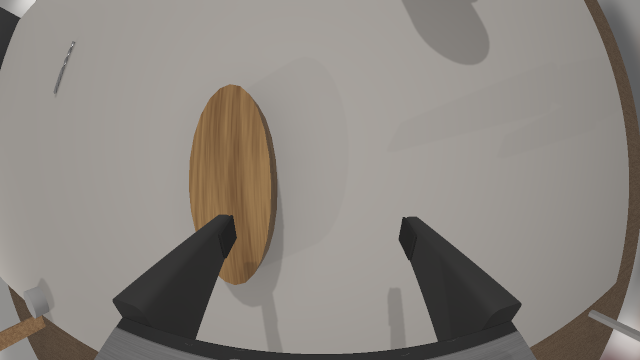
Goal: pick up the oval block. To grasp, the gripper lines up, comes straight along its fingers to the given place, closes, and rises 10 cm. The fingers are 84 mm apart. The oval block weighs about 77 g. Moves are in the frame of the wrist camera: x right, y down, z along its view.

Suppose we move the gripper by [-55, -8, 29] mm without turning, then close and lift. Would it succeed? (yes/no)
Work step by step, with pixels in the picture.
Open fingertips: [177, 203] and [297, 208]
Their height above the table: 17 mm
Way in: clear.
The fingers overlap it by 9 mm from their tips.
Width at the pads: 54 mm
Once gripped, the pads press on it head-on.
Weight: about 77 g
Center of mass: [233, 184]
The pads can hold that.
Answer: yes

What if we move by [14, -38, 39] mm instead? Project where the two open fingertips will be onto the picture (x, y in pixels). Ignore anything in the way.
[275, 158] and [401, 160]

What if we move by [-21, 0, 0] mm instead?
[200, 224] and [360, 229]

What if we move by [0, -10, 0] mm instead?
[234, 208] and [400, 209]
